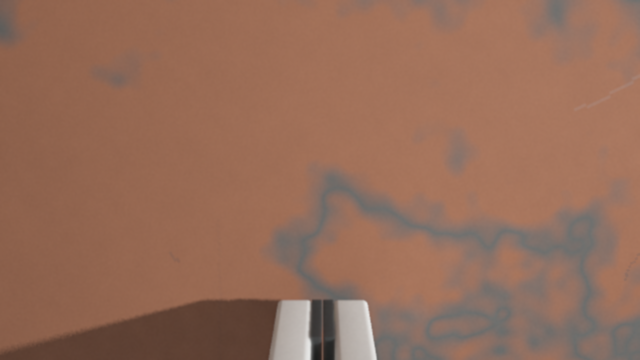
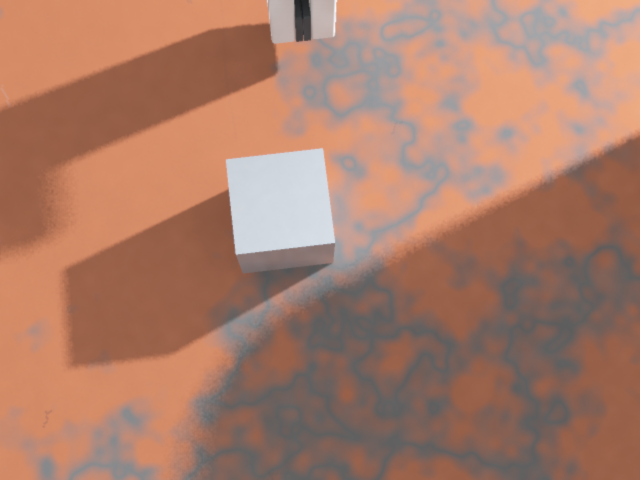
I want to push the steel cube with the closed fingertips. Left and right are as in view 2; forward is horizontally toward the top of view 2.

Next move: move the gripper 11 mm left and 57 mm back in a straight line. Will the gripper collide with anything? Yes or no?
Yes
